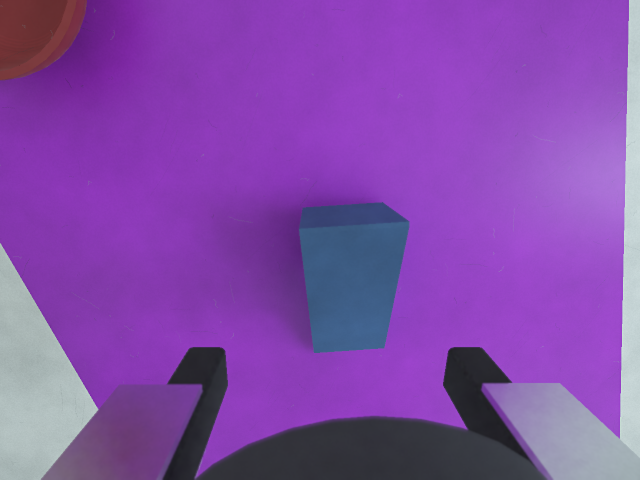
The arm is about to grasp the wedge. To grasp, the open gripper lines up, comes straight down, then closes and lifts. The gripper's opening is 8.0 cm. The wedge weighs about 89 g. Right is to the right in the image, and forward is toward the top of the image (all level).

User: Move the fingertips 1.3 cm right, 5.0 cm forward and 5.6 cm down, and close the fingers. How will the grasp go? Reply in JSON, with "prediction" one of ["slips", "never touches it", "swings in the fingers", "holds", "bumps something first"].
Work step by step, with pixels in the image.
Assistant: Open fingertips: (275, 203) and (434, 206)
Their height above the table: 1.1 cm
Way in: clear.
The fingers overlap it by 3.6 cm from their tips.
Width at the pads: 4.2 cm
Once gripped, the pads press on it head-on.
Weight: about 89 g
Center of mass: (348, 270), 3.0 cm horizontally from the middle of where it's gripped
The pads can hold that.
Answer: {"prediction": "holds"}

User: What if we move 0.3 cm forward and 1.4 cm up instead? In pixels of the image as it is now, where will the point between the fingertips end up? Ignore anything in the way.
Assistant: (340, 386)

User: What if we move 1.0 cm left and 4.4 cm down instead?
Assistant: (311, 306)

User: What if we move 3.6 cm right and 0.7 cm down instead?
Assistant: (426, 351)

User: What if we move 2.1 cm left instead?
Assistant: (280, 365)

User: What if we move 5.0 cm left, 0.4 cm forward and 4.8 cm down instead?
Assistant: (233, 297)

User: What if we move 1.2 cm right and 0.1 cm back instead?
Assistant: (367, 367)

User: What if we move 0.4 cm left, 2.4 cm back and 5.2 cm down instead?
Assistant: (320, 338)
